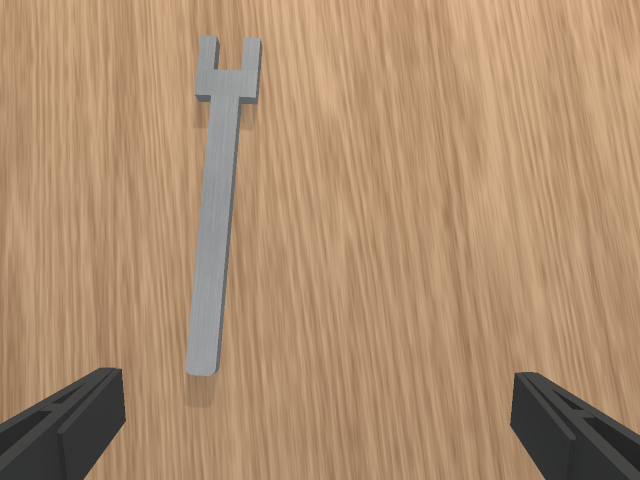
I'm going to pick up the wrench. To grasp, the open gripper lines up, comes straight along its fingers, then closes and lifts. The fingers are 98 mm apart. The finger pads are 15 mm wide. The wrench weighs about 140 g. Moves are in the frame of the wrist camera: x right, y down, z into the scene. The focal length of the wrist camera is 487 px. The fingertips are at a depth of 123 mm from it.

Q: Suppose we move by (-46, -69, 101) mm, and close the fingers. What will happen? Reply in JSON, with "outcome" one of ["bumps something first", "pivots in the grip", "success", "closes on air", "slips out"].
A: {"outcome": "success"}

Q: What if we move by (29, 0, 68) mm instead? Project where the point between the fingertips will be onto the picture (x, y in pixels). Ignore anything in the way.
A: (393, 340)

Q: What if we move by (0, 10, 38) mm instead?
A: (317, 389)
